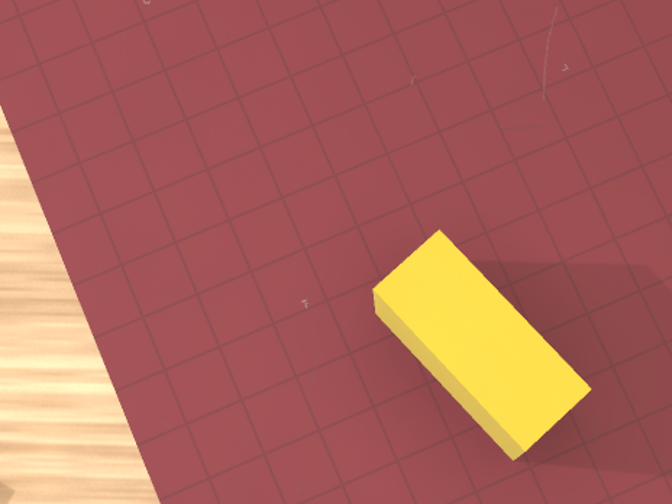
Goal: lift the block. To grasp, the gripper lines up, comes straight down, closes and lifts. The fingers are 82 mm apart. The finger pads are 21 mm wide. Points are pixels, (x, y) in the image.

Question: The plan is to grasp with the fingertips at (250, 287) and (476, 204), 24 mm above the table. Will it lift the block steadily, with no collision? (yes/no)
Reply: no
